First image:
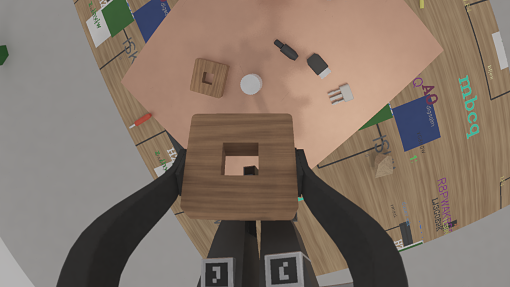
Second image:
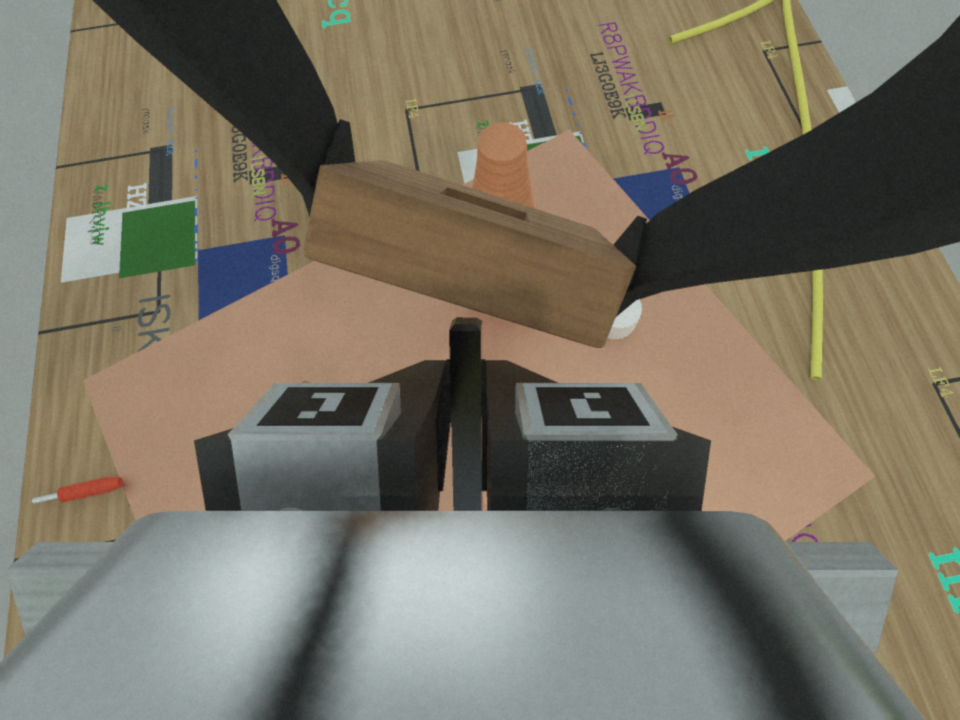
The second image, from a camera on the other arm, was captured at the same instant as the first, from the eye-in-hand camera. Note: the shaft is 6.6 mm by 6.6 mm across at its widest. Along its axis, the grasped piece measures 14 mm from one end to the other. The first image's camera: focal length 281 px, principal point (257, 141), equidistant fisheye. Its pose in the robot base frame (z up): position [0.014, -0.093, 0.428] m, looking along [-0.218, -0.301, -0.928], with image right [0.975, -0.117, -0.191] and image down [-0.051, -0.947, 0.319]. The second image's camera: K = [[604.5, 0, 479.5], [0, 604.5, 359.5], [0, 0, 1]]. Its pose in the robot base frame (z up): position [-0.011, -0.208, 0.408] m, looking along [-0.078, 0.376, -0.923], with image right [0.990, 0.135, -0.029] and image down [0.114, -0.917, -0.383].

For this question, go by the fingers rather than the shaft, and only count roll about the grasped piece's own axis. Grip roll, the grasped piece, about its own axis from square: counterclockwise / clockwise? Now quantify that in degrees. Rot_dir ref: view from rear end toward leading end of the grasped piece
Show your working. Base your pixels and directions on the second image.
Across its leading end, its midline runs from (340, 234) to (586, 311)
Square in the fingers, that would run from (340, 234) to (586, 311)
So it's rolled about 0°
=> 0°
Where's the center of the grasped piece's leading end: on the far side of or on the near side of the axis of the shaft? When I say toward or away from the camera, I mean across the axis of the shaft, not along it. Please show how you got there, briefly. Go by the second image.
The second image: leading end at (465, 273), shaft at (465, 320)
The first image: leading end at (241, 171), shaft at (248, 170)
Let g be the gap along the axis, d the offset away from the second image's camera, and s the offset to the right in the second image
s ≈ -0.1 mm
In the second image it looks 9.3 mm out along the axis: 0.95 g + 0.32 d = 9.3
In the first image it looks -2.6 mm across the axis (right is positive): 0.58 d + 0.82 s = -2.6
Solving: g = 11.3 mm, d = -4.3 mm
=> near side
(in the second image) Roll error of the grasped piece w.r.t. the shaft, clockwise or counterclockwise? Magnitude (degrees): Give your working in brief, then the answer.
Across its leading end, its midline runs from (340, 234) to (586, 311)
Matched to the shaft, that would run from (340, 234) to (586, 311)
So it's rolled about 0°
=> 0°
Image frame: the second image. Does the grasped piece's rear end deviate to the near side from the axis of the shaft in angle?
no
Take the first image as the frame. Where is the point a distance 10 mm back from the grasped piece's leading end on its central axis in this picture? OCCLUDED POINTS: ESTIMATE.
(240, 162)
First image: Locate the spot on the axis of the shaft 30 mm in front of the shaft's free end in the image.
(226, 147)
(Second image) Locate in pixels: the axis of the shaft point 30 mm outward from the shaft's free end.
(463, 172)
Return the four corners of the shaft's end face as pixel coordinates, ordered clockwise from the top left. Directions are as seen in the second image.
(456, 317), (476, 317), (475, 324), (454, 323)
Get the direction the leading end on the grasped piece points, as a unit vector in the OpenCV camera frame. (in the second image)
[-0.29, 0.90, 0.33]
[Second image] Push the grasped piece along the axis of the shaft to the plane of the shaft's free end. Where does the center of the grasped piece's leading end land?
(465, 327)
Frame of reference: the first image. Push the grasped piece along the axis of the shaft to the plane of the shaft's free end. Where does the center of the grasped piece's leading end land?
(248, 178)
